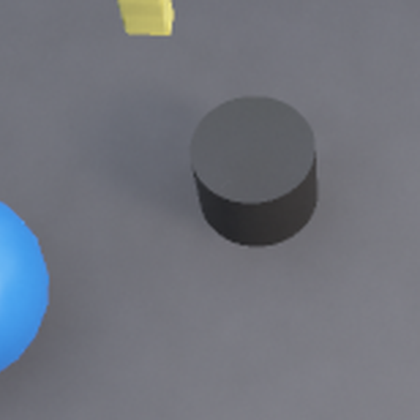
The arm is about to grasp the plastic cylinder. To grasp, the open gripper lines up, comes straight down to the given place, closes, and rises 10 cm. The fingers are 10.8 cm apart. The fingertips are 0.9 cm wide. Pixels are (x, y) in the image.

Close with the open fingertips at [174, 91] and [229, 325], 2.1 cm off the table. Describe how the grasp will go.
It slips out as the fingers close.
